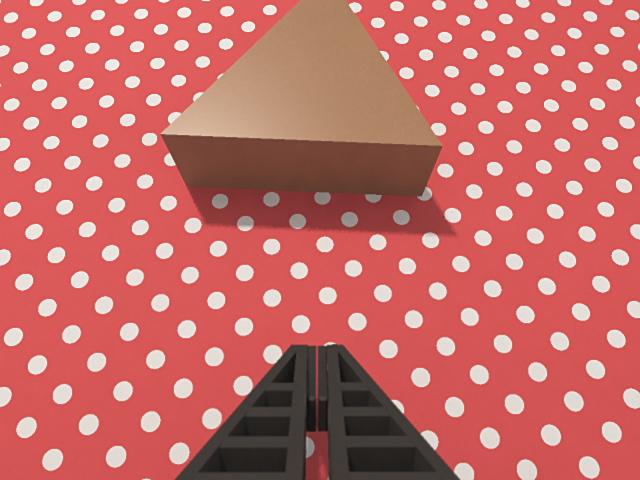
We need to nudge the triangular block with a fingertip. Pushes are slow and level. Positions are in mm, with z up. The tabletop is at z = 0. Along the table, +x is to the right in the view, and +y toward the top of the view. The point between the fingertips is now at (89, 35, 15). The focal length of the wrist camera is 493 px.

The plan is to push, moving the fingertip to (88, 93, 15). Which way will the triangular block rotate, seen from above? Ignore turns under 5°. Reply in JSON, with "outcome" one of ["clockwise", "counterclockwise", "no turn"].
{"outcome": "no turn"}
